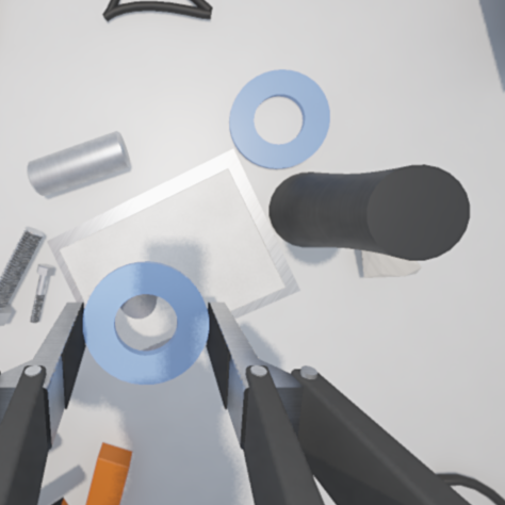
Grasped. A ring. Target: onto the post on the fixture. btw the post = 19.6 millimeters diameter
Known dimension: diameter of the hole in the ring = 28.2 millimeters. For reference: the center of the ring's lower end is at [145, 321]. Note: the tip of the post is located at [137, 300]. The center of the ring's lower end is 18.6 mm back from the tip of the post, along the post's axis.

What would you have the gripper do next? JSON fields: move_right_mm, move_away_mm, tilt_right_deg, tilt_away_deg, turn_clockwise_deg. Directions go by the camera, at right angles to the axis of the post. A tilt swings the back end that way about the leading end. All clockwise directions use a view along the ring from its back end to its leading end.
{"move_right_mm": -7.2, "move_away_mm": -2.2, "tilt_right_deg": -6, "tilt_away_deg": -1, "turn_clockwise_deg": 0}
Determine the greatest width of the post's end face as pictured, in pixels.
38
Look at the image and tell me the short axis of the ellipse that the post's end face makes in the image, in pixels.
37
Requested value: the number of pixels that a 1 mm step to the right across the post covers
2.0
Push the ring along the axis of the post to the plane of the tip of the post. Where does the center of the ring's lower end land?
[149, 309]
